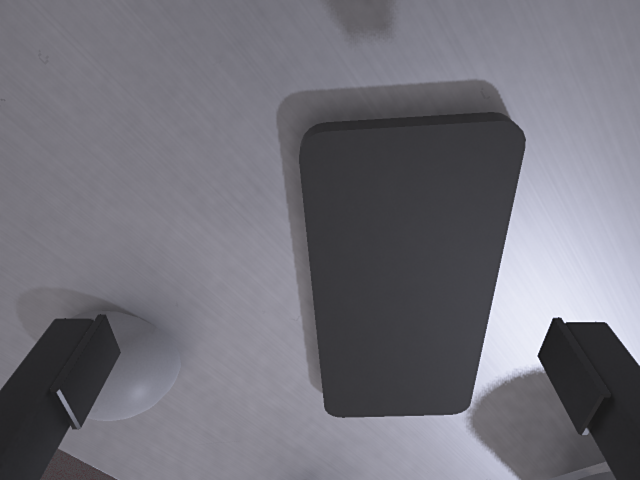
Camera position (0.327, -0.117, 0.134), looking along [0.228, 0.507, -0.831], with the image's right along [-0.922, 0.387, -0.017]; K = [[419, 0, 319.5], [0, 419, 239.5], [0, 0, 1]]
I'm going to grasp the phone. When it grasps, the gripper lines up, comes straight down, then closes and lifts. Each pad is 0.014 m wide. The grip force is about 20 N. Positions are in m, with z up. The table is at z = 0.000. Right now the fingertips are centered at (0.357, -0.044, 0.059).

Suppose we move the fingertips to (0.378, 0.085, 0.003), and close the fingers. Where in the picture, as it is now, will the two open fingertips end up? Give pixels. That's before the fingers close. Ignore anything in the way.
(279, 423) and (485, 426)

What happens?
The fingers miss it, and close on air.

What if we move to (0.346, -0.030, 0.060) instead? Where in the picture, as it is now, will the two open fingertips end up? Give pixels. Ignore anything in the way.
(178, 358) and (596, 362)

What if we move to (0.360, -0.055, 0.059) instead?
(73, 305) and (524, 308)
